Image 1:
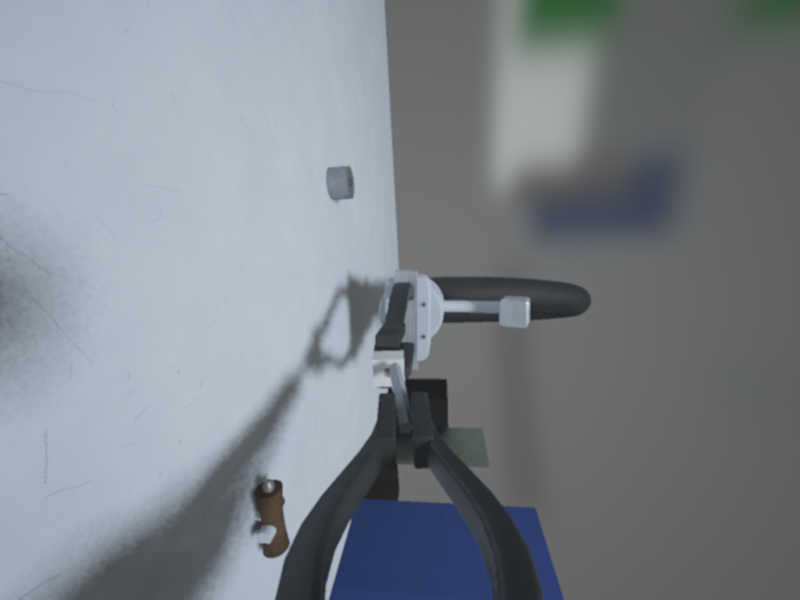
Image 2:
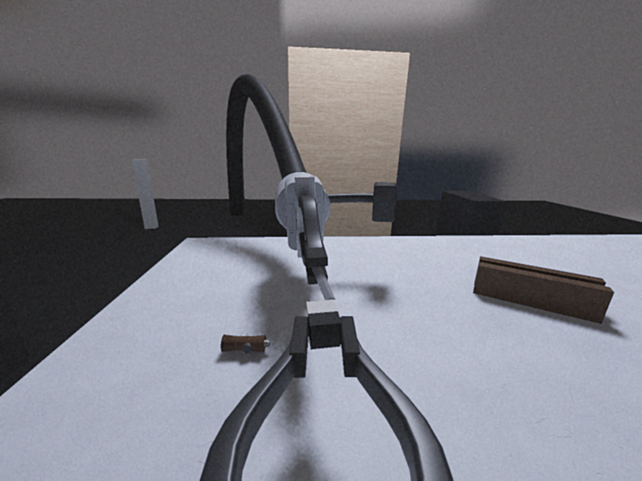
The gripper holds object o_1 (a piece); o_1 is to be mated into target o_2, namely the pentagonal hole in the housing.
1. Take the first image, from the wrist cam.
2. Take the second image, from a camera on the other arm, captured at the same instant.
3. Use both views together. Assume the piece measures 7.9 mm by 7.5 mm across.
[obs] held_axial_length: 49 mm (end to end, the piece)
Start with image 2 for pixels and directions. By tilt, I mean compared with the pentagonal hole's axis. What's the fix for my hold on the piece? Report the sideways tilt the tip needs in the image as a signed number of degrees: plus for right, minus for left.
-7°
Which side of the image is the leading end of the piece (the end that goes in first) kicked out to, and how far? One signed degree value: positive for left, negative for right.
-7°
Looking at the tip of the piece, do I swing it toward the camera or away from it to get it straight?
Toward
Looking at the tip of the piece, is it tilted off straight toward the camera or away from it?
Away
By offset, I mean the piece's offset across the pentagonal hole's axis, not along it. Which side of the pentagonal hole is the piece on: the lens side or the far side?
the lens side
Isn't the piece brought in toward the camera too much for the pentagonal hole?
Yes
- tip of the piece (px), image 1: (394, 367)
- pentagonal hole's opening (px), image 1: (388, 373)
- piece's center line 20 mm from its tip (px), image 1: (398, 388)
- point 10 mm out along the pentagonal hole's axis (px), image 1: (388, 381)
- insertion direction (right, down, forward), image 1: [-0.01, -0.31, 0.95]
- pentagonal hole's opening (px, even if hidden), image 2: (320, 312)
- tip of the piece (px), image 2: (330, 301)
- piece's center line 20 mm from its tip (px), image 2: (322, 283)
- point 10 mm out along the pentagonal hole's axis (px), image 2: (319, 303)
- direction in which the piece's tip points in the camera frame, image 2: [0.27, 0.53, -0.80]
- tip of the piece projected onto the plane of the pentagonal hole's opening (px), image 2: (331, 306)
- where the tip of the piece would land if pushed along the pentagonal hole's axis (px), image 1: (394, 362)
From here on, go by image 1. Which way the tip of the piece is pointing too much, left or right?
It points too much to the left.
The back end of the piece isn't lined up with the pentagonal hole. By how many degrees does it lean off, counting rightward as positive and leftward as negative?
+8°
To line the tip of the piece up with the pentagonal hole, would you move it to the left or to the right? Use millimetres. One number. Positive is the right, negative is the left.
-3.5
